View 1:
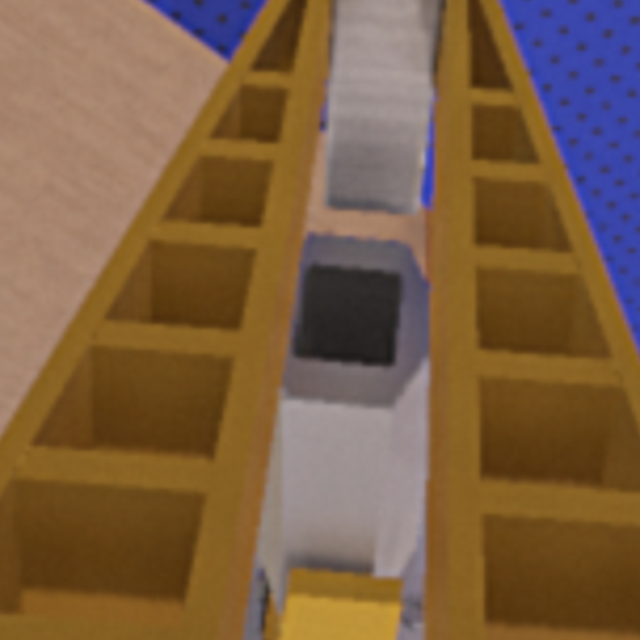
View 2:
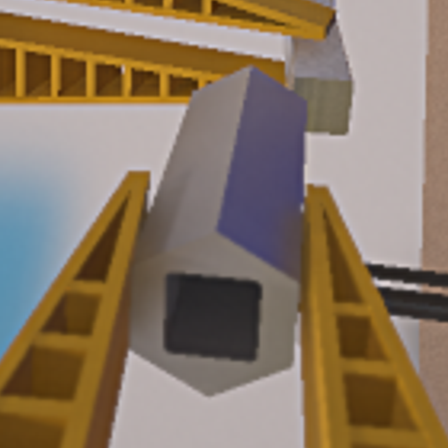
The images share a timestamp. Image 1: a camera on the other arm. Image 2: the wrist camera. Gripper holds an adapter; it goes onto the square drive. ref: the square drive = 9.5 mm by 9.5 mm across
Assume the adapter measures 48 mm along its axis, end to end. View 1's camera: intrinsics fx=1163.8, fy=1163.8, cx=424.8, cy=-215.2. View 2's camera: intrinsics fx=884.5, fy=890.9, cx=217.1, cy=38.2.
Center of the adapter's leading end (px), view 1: (348, 313)
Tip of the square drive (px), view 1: (373, 169)
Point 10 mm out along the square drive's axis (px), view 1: (369, 224)
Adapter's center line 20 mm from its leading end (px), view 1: (341, 420)
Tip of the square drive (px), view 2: (321, 106)
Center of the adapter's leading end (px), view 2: (248, 125)
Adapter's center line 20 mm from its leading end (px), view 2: (236, 188)
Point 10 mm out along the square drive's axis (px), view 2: (325, 133)
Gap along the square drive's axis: 0.0069 m
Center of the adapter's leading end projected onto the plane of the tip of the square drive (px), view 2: (248, 107)
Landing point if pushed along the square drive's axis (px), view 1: (351, 276)

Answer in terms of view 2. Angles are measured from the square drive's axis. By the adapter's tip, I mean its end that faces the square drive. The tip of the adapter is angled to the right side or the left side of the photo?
It is angled to the right side.

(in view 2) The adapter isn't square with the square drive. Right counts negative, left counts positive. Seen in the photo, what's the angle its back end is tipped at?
4°

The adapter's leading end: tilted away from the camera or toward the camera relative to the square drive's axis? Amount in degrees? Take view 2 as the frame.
1° away

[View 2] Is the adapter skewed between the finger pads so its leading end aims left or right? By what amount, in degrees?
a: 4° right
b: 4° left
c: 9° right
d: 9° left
a

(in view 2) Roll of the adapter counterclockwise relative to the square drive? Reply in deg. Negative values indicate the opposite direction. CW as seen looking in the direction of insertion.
+1
